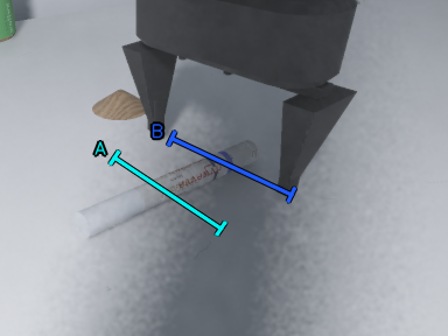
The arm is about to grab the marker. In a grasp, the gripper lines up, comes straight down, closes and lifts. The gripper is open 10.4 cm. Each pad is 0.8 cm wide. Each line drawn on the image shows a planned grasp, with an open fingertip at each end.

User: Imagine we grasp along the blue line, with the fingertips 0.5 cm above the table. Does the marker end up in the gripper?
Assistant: Yes.
